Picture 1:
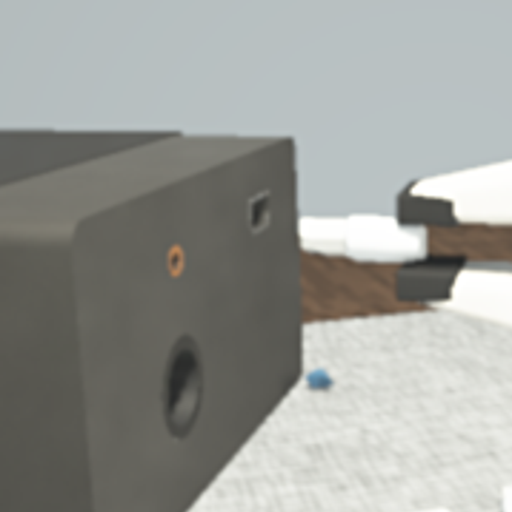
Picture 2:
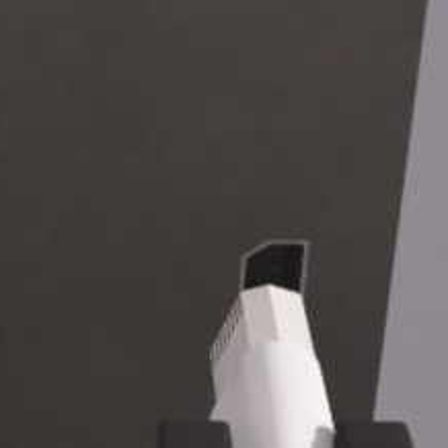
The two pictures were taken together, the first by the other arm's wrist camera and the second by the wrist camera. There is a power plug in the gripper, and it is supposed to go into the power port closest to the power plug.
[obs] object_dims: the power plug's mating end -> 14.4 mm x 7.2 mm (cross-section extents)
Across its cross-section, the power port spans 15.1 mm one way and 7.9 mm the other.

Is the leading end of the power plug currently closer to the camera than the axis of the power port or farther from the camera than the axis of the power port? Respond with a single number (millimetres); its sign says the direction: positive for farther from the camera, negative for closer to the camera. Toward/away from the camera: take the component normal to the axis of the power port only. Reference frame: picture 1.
-3.8

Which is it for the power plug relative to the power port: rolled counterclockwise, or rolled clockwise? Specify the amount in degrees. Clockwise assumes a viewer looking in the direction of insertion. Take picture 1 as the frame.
19° clockwise

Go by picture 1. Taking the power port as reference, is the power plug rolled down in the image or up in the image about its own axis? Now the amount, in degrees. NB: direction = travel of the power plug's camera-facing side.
19° up

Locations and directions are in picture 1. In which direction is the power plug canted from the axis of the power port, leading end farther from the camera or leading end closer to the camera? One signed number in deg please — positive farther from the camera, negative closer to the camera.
-1

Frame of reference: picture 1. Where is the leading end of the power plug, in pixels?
[307, 237]

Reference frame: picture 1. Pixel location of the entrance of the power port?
[259, 212]

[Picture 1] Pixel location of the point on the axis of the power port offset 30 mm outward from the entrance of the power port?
[373, 215]

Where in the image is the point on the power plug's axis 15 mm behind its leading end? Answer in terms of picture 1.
[365, 239]

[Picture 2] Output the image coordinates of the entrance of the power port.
[271, 289]

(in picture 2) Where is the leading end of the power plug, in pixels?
[251, 328]

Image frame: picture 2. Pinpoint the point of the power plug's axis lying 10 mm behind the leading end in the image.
[260, 385]

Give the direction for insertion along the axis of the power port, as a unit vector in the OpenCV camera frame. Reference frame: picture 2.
[-0.02, -0.37, 0.93]

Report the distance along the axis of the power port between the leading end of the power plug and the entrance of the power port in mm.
14.0 mm

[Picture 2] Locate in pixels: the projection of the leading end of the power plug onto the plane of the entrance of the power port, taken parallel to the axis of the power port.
[237, 259]

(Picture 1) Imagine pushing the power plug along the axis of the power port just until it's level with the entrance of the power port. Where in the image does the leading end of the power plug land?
[254, 235]
